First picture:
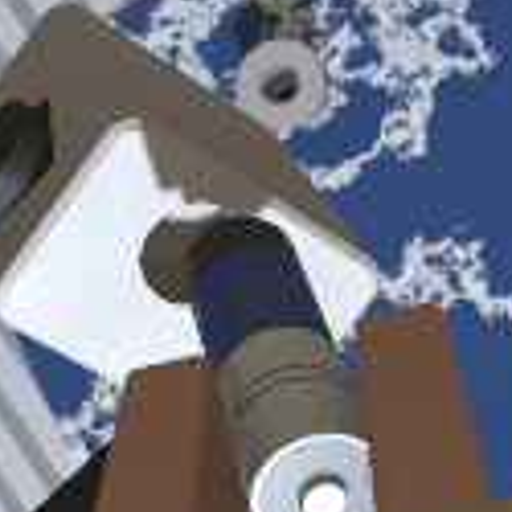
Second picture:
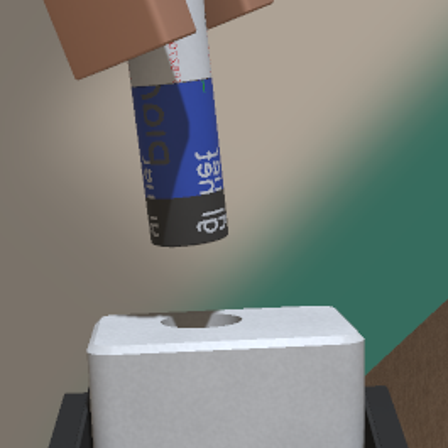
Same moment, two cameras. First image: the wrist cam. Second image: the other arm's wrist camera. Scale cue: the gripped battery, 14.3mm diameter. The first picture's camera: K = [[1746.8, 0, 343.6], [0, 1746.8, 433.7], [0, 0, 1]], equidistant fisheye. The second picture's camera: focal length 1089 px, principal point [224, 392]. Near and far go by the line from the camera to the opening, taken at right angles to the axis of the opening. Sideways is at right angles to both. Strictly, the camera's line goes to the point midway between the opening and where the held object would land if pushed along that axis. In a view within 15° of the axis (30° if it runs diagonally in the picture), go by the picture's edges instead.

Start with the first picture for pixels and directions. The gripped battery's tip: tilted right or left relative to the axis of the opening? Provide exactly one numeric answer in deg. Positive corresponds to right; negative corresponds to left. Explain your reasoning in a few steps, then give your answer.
Tip at [239, 267]
50 mm back along its center line: [322, 496]
If it were straight, that would be at [373, 484]
The difference has a component of 50.4 px left
At about 10.05 px/mm, that's 50.4 / 10.05 = 5.0 mm
Its back end leans asin(5.0 / 50) = 6° that way, so its tip points right
Final answer: +6
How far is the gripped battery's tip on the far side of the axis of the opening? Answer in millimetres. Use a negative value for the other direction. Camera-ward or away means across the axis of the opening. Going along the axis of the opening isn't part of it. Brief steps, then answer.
The first picture: tip at [239, 267], opening at [195, 255]
The second picture: tip at [190, 239], opening at [201, 320]
Let g be the gap along the axis, d the offset away from the first picture's camera, and s the offset to the right in the first picture
s ≈ 4.0 mm
In the first picture it looks 4.0 mm out along the axis: 0.49 g + 0.87 d - 0.02 s = 4.0
In the second picture it looks 14.9 mm out along the axis: 0.98 g - 0.07 d + 0.16 s = 14.9
Solving: g = 14.3 mm, d = -3.4 mm
Final answer: -3.4
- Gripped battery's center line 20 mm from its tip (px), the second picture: [176, 128]
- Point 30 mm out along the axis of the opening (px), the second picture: [194, 152]
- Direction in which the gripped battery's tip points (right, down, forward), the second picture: [0.11, 0.94, 0.32]
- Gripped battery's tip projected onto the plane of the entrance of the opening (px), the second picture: [193, 316]
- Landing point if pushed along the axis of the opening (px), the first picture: [210, 220]
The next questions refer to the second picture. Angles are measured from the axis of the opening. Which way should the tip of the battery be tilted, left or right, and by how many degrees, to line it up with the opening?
Left, 4 degrees
